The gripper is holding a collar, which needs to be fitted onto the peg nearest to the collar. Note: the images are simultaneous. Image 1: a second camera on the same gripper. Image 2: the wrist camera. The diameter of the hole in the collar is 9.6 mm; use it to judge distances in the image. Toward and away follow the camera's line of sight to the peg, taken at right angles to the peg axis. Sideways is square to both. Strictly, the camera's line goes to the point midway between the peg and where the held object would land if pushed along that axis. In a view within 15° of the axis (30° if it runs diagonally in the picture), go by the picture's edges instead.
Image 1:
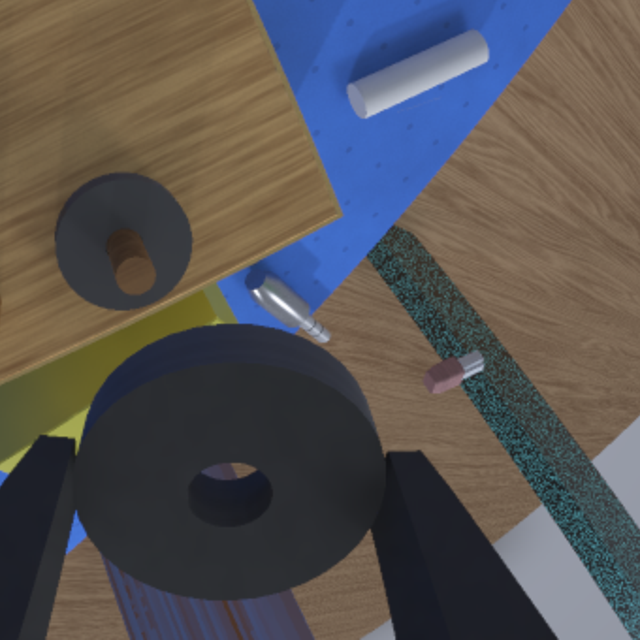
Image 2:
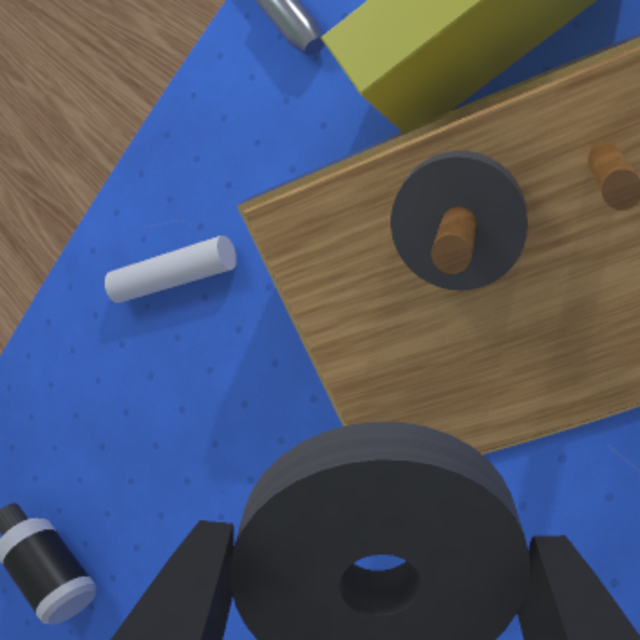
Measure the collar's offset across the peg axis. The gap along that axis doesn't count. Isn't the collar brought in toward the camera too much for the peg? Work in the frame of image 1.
Yes

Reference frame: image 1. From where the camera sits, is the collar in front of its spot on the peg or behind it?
in front

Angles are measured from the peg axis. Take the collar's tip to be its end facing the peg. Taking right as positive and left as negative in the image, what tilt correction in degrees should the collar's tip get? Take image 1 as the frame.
-12°

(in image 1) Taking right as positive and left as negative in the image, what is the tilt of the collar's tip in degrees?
12°

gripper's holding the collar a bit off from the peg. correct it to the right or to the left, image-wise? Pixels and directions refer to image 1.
to the left
